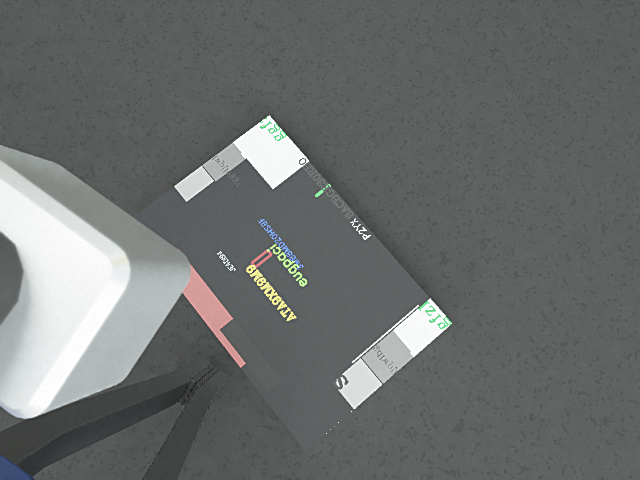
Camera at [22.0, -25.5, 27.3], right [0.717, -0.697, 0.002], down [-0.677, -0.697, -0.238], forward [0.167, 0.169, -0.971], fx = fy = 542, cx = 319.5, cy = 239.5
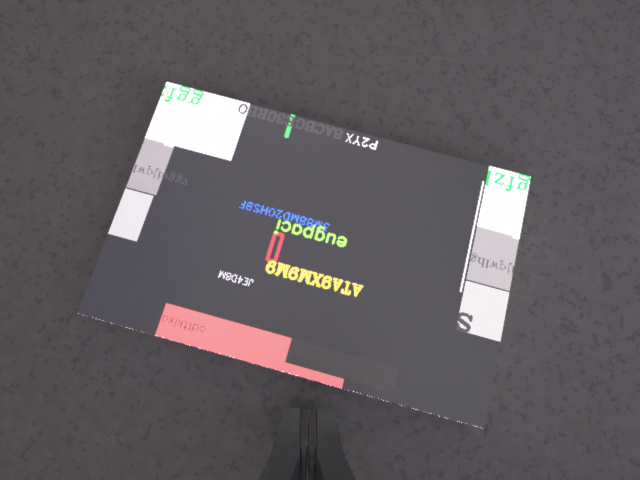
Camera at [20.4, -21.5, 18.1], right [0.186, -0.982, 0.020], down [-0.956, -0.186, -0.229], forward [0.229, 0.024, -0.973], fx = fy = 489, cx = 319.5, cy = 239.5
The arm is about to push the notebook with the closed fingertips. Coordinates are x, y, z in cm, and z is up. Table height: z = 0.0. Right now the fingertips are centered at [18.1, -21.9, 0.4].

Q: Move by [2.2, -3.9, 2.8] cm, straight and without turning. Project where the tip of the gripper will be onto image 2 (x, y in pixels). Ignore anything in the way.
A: [454, 388]

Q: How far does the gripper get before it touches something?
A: All the way

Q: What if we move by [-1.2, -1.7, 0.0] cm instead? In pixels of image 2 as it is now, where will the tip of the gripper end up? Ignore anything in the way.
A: [352, 474]

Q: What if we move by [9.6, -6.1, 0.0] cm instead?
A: [514, 195]

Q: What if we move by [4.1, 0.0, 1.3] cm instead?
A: [331, 305]

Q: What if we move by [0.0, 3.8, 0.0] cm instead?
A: [200, 405]
